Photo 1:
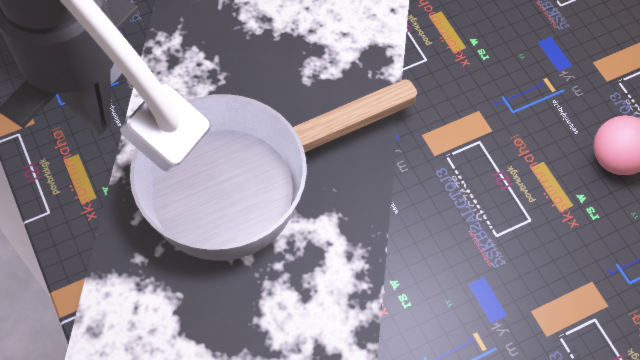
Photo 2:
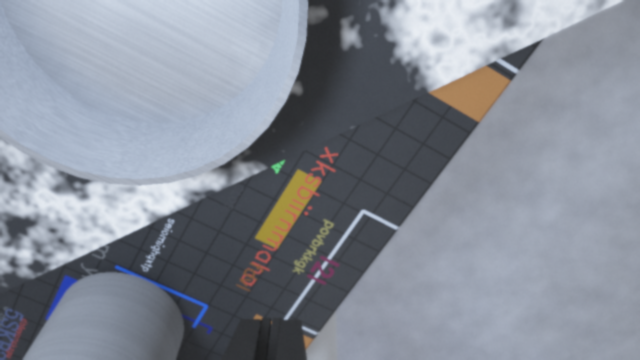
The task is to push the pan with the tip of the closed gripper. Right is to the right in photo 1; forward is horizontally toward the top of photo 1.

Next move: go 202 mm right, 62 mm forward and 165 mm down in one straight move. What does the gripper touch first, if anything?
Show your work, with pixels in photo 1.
Path of the gripper's tip: [97, 126] to [354, 161]
Height above the table: 189 mm to 24 mm
Nothing is in the way.
Answer: Nothing
